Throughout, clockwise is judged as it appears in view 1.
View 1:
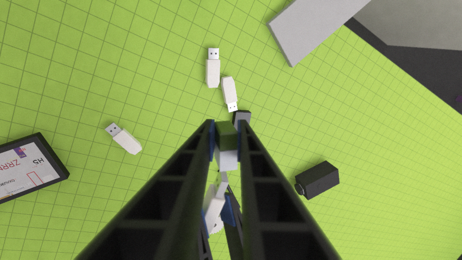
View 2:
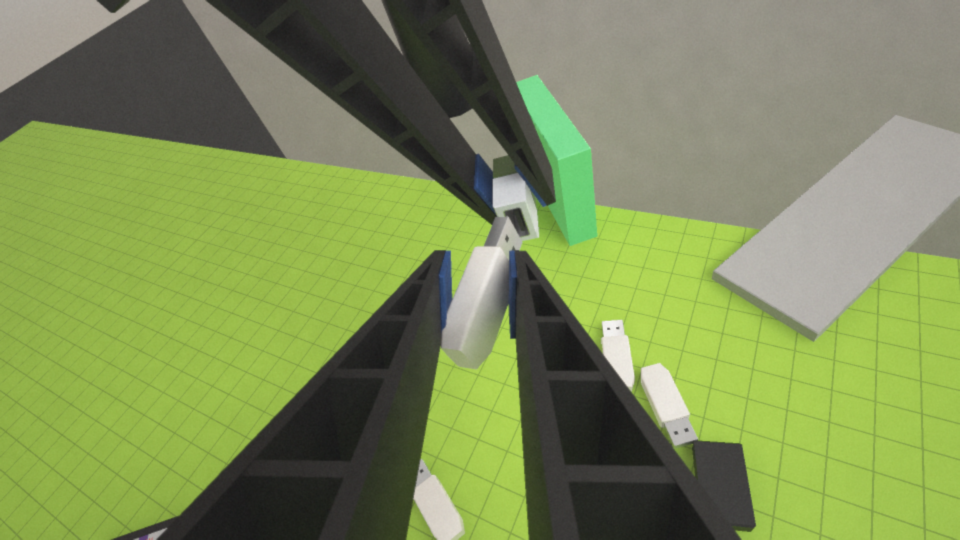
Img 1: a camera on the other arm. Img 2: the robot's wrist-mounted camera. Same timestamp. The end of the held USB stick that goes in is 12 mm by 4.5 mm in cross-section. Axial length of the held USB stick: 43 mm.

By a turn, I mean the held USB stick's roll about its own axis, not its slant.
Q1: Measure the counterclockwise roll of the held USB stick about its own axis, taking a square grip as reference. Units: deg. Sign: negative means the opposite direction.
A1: -24
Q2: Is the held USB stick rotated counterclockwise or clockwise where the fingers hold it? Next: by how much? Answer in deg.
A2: Clockwise, 24°
